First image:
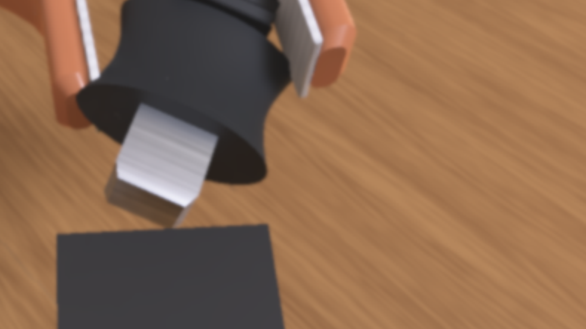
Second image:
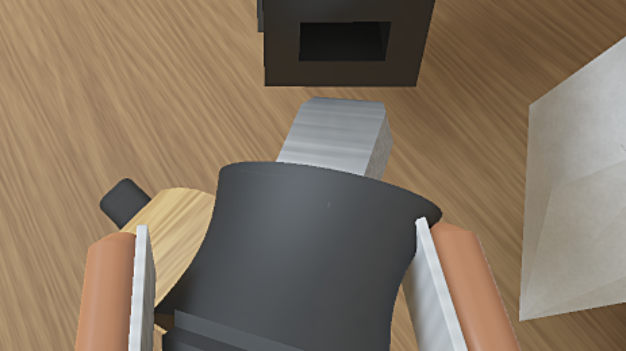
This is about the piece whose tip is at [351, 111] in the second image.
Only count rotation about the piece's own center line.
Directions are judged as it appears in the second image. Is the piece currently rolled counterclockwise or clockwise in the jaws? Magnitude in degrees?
21 degrees counterclockwise
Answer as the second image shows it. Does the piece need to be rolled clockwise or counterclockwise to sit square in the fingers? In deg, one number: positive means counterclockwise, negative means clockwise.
-21
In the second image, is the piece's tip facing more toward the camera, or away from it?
Away
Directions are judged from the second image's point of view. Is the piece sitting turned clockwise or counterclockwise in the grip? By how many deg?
21 degrees counterclockwise
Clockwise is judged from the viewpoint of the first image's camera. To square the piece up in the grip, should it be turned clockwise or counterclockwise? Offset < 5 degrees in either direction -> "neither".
Counterclockwise
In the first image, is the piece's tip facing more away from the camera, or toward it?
Toward
